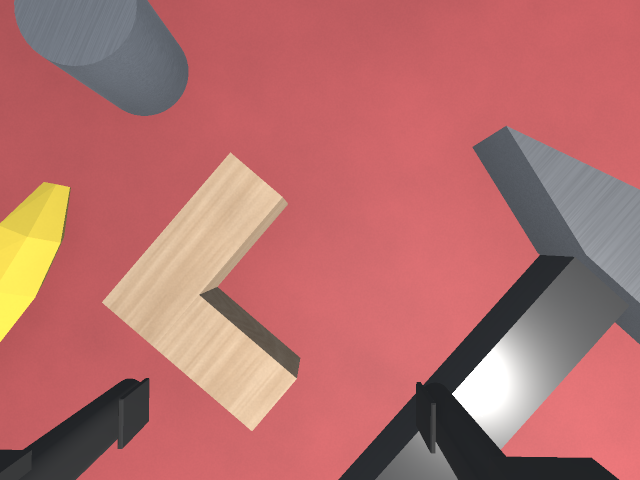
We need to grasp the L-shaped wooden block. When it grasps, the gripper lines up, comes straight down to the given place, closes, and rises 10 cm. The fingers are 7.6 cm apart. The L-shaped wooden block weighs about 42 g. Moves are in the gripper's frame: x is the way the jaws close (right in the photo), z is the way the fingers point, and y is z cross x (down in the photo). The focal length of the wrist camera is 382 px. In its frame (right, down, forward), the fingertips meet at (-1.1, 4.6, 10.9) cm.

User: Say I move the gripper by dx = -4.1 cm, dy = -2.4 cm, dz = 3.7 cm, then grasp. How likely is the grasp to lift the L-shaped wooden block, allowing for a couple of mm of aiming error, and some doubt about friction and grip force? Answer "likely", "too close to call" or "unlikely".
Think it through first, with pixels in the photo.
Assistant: Open fingertips: (87, 294) and (286, 297)
Their height above the table: 1.4 cm
Way in: clear.
The fingers overlap it by 1.0 cm from their tips.
Width at the pads: 4.4 cm
Once gripped, the pads press on it about 20° from head-on.
Weight: about 42 g
Center of mass: (214, 290), 1.4 cm horizontally from the middle of where it's gripped
The pads can hold that.
Answer: likely
